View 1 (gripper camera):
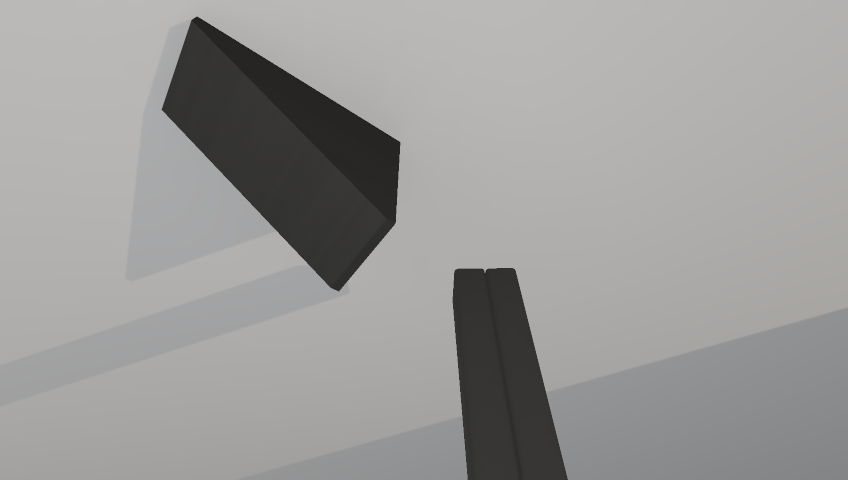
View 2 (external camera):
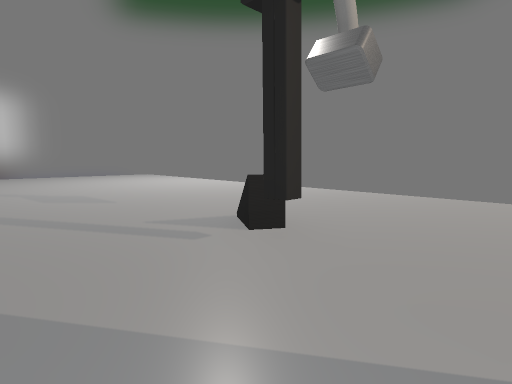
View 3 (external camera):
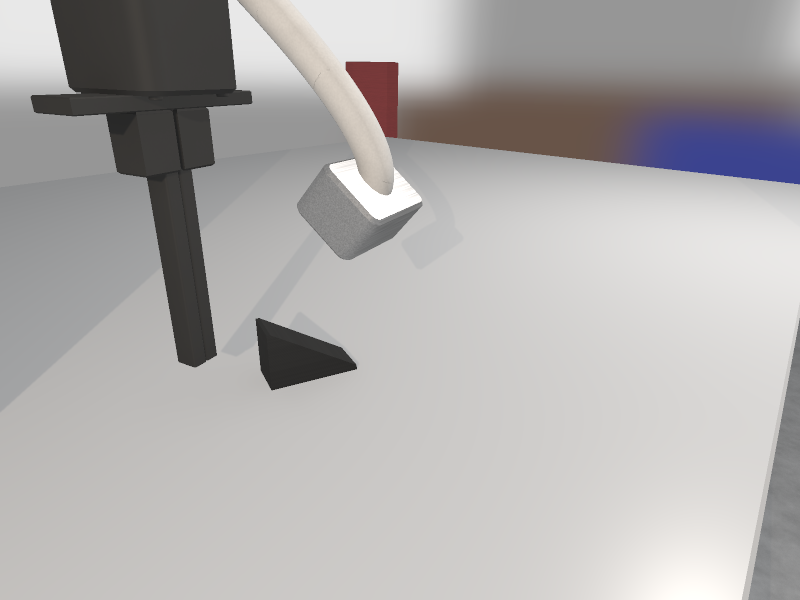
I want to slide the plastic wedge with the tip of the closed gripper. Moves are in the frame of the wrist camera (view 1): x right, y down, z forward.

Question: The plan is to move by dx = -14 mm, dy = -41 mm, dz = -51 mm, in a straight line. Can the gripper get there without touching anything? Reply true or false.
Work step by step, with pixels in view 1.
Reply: Path of the gripper's tip: (483, 286) to (433, 17)
Height above the table: 22 mm to 35 mm
Nothing is in the way.
Answer: true

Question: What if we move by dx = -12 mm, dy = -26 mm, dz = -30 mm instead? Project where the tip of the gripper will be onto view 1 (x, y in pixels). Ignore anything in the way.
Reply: (439, 159)

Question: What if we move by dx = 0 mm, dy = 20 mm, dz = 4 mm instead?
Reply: (481, 360)
